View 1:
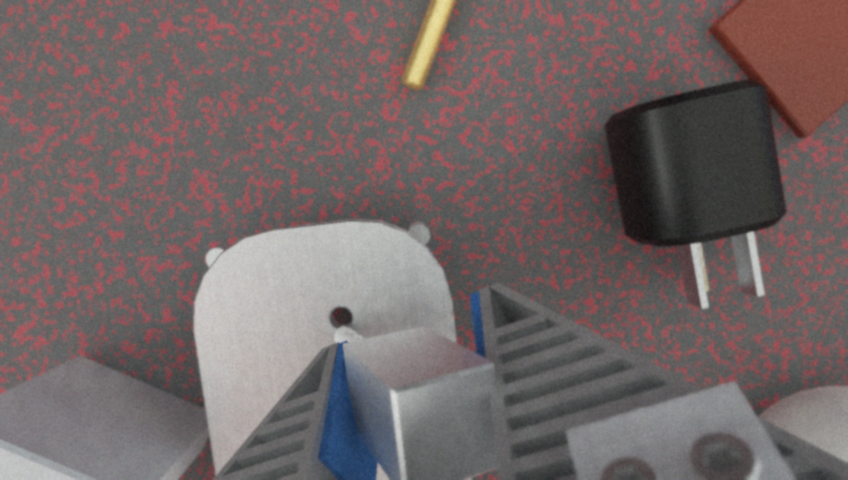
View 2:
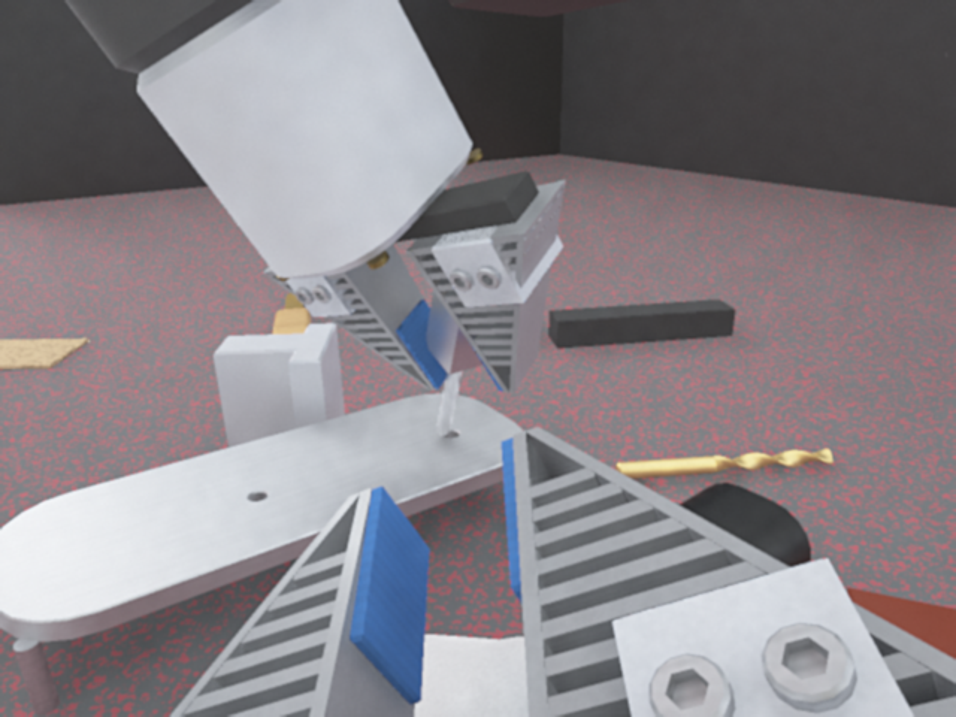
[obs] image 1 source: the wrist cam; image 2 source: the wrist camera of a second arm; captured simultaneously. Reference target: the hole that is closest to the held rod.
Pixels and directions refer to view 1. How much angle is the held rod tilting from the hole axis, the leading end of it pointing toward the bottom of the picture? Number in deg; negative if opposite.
+1
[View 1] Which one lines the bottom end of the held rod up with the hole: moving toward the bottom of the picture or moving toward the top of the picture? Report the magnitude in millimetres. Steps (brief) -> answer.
Leading end at (341, 333), hole at (341, 318)
Gap along the axis ≈ 0.4 mm
Pushed straight in, it lands at (341, 333)
Its miss has a component of 14.5 px toward the bottom of the picture
Scale that way ≈ 4.52 px/mm
Offset = 14.5 / 4.52 = 3.2 mm
=> 3.2 mm up
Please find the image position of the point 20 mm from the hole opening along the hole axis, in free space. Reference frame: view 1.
(327, 342)
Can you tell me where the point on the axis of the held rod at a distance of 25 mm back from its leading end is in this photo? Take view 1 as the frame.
(374, 363)
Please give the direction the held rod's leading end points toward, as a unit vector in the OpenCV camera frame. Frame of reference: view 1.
[-0.37, -0.05, 0.93]
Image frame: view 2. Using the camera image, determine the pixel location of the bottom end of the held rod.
(442, 435)
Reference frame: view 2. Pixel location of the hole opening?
(451, 433)
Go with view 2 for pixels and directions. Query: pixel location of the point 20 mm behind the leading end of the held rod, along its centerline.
(451, 387)
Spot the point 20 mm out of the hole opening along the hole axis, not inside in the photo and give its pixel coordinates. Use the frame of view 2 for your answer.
(449, 375)
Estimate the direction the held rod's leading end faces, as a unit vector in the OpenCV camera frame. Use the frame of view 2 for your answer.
[-0.15, 0.76, 0.64]
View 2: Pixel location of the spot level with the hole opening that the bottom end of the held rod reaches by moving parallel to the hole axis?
(442, 436)
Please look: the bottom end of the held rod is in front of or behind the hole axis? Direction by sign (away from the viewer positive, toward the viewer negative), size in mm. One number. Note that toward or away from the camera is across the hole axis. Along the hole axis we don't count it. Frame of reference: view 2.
-1.4
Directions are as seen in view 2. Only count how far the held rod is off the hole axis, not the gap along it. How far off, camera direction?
1.4 mm too close to the camera.
